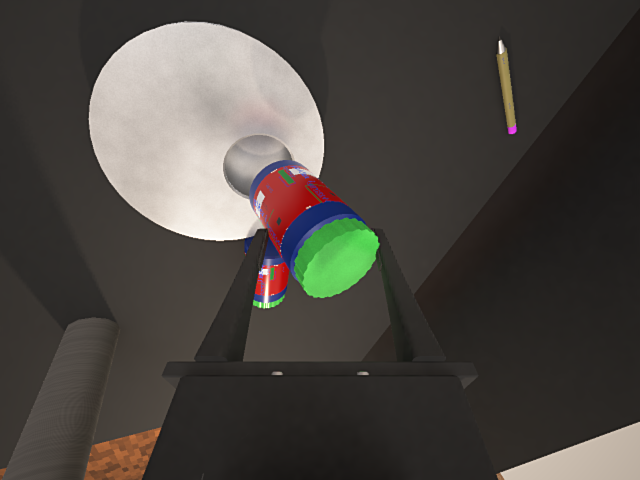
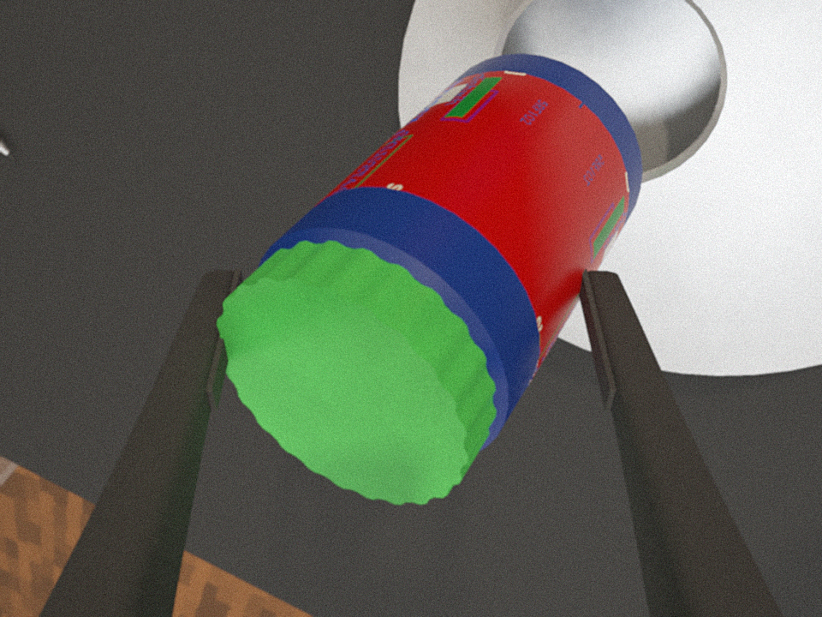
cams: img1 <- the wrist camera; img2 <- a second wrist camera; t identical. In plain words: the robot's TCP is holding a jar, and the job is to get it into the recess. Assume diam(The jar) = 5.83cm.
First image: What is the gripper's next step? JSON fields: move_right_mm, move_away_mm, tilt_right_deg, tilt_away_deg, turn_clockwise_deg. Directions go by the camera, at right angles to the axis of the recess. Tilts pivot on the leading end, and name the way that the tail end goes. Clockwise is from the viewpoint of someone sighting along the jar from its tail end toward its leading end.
{"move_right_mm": -10.0, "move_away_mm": -2.6, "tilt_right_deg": -9, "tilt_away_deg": -2, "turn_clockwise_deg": 0}
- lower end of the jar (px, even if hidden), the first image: x=281, y=191
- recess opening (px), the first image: x=261, y=170
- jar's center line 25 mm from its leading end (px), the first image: x=293, y=206
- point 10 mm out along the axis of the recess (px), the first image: x=262, y=174
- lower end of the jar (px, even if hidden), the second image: x=535, y=157
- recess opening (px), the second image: x=603, y=87
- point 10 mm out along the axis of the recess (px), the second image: x=597, y=102
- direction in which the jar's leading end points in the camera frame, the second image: [0.48, -0.58, 0.65]
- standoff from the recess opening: 45.8 mm
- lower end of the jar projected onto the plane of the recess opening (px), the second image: x=569, y=81
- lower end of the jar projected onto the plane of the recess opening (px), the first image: x=271, y=168
